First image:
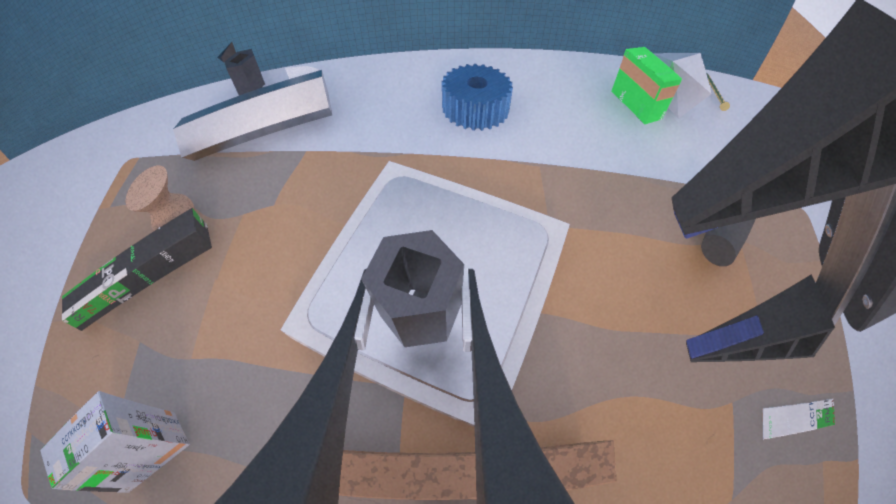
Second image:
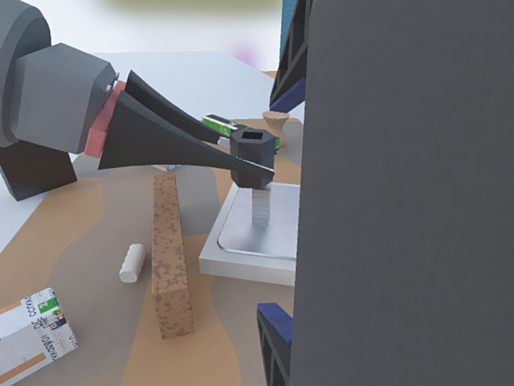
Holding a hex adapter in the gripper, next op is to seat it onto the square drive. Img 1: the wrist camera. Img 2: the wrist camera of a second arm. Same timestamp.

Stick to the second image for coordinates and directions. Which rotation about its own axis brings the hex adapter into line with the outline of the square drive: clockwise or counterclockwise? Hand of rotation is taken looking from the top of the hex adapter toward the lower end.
Clockwise

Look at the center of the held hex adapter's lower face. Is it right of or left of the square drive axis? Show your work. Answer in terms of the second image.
Lower end at (251, 179), square drive at (262, 185)
Gap along the axis ≈ 4.1 mm
Pushed straight on, it lands at (251, 184)
Its miss has a component of 10.8 px left
Scale that way ≈ 1.42 px/mm
Offset = 10.8 / 1.42 = 7.6 mm
Answer: Left
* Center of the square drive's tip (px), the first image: (430, 296)
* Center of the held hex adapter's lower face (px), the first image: (420, 310)
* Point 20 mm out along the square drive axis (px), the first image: (427, 273)
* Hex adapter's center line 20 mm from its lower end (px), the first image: (416, 288)
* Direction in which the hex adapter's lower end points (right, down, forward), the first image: [0.01, 0.48, 0.88]
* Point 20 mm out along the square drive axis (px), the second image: (263, 159)
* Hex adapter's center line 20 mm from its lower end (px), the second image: (252, 153)
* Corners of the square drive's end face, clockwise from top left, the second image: (255, 180), (272, 182), (270, 191), (252, 189)
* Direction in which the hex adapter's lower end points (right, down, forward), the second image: [-0.02, 0.85, 0.52]
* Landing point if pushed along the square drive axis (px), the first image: (421, 314)
